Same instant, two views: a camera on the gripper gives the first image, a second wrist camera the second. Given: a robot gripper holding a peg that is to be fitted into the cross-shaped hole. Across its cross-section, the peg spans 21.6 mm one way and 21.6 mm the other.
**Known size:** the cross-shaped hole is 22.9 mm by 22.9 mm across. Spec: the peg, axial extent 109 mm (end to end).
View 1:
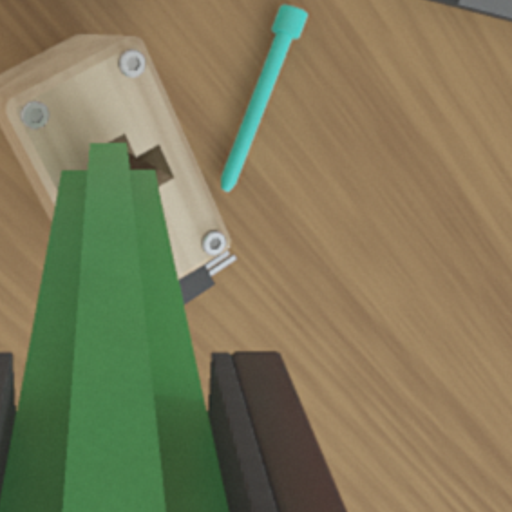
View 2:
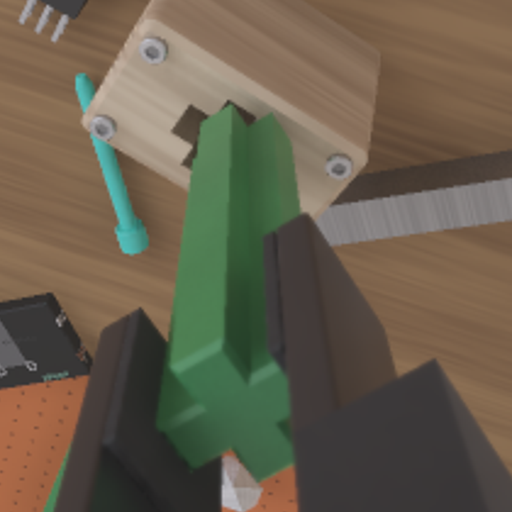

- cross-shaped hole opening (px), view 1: (127, 183)
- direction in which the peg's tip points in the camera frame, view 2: [0.00, -0.35, 0.94]
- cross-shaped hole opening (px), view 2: (221, 143)
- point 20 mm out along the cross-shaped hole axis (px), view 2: (204, 191)
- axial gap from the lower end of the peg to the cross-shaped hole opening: 5.6 mm
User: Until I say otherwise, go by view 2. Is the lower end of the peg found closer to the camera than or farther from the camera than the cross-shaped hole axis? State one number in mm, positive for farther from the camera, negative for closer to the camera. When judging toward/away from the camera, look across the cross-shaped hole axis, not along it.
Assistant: -4.1
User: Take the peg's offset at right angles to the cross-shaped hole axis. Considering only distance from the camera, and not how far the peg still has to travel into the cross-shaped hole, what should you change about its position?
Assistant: Move it farther from the camera
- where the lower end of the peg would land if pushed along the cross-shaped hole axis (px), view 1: (101, 180)
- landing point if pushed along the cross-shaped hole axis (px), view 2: (245, 136)
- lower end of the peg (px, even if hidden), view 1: (108, 185)
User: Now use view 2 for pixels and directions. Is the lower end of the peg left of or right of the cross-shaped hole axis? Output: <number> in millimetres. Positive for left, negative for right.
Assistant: -5.1
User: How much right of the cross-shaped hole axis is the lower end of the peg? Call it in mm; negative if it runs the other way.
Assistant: 5.1
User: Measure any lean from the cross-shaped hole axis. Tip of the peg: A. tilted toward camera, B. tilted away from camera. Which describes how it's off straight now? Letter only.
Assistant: B
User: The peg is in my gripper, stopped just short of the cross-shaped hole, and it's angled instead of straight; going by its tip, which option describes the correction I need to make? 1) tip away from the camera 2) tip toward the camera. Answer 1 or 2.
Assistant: 2
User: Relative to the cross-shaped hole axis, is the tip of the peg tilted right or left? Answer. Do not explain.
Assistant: left
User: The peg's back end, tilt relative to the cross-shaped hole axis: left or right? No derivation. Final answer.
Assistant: right
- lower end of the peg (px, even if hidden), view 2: (241, 149)
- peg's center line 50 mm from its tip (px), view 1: (109, 291)
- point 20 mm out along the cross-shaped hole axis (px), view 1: (155, 203)
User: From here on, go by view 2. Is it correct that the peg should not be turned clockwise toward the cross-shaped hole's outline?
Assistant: Yes
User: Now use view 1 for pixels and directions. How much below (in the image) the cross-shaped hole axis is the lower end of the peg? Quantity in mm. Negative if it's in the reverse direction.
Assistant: -1.1
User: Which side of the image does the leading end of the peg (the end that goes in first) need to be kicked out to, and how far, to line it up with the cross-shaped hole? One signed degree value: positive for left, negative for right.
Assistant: 16°
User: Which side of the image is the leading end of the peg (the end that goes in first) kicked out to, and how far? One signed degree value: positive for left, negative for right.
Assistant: -16°
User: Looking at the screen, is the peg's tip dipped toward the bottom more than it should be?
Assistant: No
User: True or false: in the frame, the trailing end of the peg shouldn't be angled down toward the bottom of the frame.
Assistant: True
